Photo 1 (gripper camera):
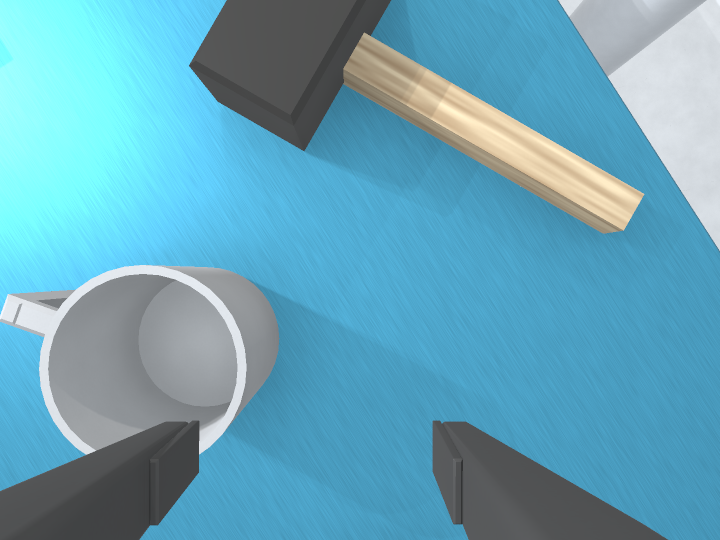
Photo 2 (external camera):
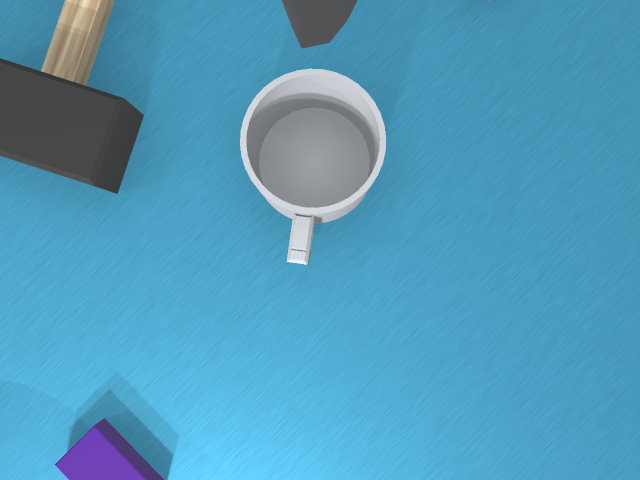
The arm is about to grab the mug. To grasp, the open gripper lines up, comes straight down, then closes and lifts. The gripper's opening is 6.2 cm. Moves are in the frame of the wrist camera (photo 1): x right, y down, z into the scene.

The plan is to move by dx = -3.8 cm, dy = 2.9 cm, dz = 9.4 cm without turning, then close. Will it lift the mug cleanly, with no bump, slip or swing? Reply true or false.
false
